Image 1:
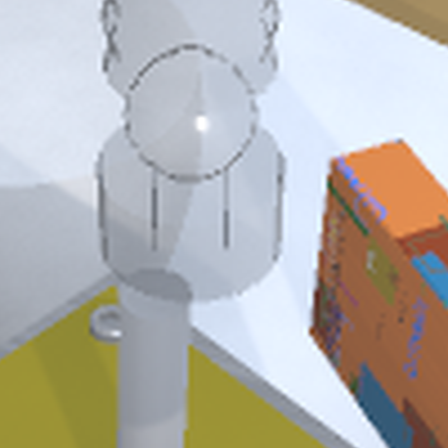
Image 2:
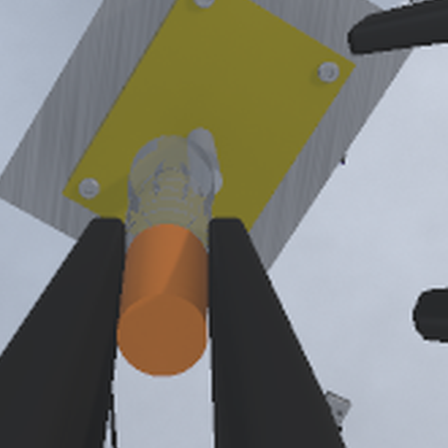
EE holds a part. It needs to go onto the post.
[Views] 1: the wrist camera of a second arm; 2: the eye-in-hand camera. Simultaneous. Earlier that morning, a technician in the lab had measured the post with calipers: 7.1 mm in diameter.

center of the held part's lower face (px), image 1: (190, 241)
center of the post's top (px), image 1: (155, 293)
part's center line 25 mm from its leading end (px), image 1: (190, 39)
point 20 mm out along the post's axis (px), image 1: (160, 138)
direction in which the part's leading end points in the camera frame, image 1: [0.02, 0.76, 0.65]
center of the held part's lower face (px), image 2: (172, 174)
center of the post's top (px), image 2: (206, 181)
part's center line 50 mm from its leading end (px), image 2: (166, 271)
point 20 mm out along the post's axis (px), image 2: (210, 209)
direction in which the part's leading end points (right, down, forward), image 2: [0.00, -0.22, 0.98]
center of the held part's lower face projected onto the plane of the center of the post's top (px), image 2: (172, 174)
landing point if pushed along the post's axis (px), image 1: (190, 245)
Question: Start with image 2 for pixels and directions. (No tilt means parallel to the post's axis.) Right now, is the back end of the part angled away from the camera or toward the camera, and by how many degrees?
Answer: Away from the camera, 2 degrees
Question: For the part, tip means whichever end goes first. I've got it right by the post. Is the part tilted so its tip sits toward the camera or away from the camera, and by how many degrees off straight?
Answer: Tip toward the camera, 2°
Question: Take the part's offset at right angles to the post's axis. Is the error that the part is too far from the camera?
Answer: No
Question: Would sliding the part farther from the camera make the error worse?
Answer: No
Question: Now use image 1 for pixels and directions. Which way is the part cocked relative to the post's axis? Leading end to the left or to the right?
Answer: right
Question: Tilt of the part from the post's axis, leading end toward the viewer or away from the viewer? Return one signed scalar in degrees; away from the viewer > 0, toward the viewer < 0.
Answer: -2
